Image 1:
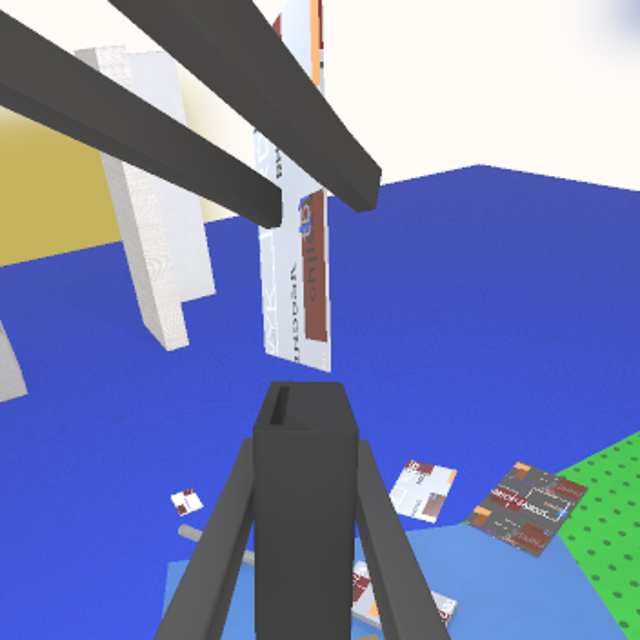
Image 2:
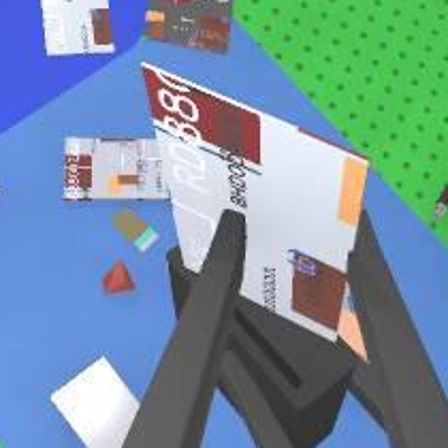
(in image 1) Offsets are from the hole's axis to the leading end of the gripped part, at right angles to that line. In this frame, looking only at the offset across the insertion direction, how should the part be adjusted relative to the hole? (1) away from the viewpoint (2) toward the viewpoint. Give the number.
1
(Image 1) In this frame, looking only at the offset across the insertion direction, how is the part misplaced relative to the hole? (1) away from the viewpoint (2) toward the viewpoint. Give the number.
2
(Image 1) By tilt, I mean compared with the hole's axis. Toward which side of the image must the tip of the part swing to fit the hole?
Left
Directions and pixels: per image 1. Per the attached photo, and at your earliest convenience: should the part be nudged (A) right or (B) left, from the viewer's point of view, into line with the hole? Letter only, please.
B
